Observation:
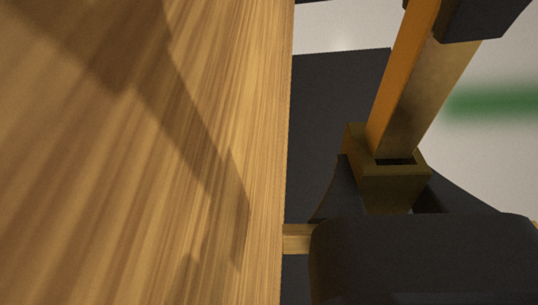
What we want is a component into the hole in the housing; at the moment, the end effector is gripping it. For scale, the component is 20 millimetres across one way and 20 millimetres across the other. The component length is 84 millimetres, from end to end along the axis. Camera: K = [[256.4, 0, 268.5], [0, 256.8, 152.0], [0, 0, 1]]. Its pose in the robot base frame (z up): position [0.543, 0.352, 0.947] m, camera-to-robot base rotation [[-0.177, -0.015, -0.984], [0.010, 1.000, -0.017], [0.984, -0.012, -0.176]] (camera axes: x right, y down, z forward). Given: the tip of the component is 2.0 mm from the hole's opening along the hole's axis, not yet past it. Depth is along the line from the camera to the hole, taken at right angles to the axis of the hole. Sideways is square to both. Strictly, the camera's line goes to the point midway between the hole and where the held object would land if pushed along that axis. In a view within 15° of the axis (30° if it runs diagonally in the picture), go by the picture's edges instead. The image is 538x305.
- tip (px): [386, 143]
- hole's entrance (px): [390, 150]
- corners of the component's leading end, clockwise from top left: [363, 130], [399, 129], [411, 157], [372, 159]
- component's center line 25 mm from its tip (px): [402, 108]
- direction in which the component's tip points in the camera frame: [0.05, 0.62, 0.78]
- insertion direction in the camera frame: [0.05, 0.69, 0.72]
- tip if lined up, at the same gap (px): [391, 148]
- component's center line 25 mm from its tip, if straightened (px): [401, 105]

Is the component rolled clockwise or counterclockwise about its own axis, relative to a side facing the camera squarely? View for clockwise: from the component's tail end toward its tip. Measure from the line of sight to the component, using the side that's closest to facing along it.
counterclockwise

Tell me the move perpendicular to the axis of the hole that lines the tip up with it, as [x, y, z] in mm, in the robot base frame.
[2.1, 2.5, 2.1]

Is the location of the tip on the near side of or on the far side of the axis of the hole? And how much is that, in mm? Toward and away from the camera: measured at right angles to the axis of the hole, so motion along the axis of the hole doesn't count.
2 mm to the far side

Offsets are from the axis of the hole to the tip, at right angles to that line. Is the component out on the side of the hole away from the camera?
Yes

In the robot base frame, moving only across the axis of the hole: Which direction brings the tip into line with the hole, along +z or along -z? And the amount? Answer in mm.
2 mm +z

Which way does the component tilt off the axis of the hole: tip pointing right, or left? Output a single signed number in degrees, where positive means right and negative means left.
-3

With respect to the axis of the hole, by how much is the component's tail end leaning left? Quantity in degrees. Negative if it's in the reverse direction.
-3

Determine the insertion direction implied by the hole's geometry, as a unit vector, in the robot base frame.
[-0.73, 0.68, -0.08]

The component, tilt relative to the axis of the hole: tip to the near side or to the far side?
far side
